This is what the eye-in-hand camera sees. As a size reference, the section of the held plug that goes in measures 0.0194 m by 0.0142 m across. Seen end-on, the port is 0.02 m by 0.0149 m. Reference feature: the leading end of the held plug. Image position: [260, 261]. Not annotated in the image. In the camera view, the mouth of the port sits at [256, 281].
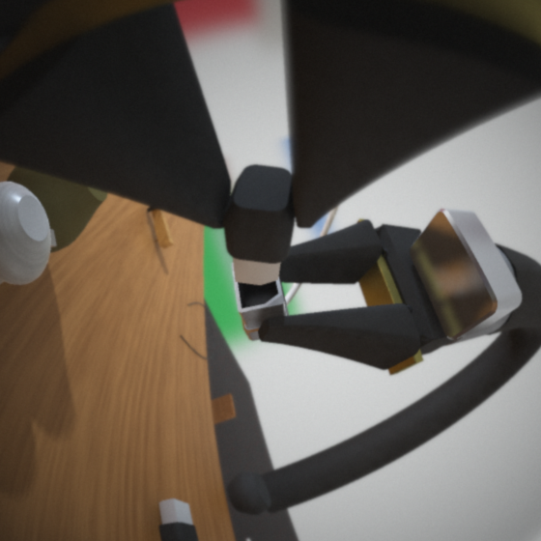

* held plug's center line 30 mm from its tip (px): [263, 199]
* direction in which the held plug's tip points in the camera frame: [-0.16, 0.47, 0.87]
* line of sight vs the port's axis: 30 degrees
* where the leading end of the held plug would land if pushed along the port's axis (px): [264, 279]
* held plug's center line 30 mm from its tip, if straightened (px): [247, 200]

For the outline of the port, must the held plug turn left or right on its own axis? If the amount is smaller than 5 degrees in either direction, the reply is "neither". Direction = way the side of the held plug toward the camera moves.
right

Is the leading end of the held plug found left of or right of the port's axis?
right

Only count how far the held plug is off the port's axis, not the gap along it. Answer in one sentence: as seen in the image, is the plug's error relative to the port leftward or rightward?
Its error is rightward.

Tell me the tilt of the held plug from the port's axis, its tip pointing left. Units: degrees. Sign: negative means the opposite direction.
8

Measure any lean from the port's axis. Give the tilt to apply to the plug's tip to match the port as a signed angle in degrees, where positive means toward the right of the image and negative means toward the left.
+8°
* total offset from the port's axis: 3.2 mm
